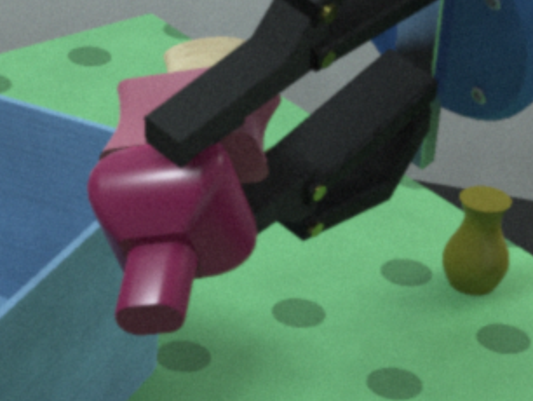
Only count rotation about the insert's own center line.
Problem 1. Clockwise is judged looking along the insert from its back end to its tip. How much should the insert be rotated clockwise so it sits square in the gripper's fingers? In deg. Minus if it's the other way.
-18
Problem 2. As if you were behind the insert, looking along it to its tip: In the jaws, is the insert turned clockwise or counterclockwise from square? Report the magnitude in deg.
clockwise, 18 deg
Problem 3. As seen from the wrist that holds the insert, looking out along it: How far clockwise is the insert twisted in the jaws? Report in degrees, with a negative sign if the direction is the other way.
18
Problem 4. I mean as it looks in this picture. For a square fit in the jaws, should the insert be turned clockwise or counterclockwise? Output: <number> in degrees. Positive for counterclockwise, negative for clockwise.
-18
